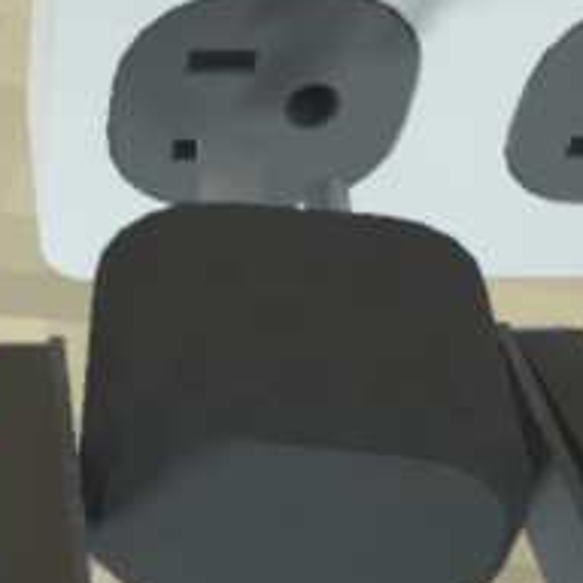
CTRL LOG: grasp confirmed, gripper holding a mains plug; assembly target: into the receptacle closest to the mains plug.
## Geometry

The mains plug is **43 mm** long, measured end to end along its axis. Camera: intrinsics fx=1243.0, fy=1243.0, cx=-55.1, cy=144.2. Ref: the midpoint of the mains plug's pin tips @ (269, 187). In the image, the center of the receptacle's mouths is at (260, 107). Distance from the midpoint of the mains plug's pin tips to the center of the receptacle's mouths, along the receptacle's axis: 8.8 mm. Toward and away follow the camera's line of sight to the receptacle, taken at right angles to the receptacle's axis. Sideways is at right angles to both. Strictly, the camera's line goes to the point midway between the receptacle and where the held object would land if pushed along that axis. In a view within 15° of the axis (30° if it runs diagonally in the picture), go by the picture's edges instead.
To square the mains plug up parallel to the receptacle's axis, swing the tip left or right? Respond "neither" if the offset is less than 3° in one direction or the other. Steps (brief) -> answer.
Tip at (269, 187)
30 mm back along its center line: (284, 410)
If it were straight, that would be at (339, 416)
The difference has a component of 51.1 px left
At about 11.43 px/mm, that's 51.1 / 11.43 = 4.5 mm
Its rear end leans asin(4.5 / 30) = 9° that way, so its tip points right
So: Left
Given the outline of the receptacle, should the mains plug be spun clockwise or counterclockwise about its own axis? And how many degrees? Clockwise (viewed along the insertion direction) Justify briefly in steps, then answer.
Across its tip, its midline runs from (192, 180) to (348, 193)
Matched to the receptacle, that would run from (193, 179) to (347, 195)
So it's rolled about 2° counterclockwise
So: Clockwise, 2°
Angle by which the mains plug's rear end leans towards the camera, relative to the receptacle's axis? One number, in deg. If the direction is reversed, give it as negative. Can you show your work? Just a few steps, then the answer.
If it were straight, the mains plug would be seen about 45° from end-on
It's seen about 42° from end-on
Its rear end leans 45 - 42 = 3° towards the camera, so its tip points away from the camera
So: 3
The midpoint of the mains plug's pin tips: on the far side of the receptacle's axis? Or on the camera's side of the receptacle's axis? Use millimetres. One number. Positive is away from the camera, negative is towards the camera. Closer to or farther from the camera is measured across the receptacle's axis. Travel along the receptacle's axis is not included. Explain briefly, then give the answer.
Tip at (269, 187), receptacle at (260, 107)
Gap along the axis ≈ 8.8 mm
Pushed straight in, it lands at (253, 133)
Its miss has a component of 23.8 px away from the camera
Scale that way ≈ 6.6 px/mm
Offset = 23.8 / 6.6 = 3.6 mm
So: 3.6
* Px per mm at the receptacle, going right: 9.3
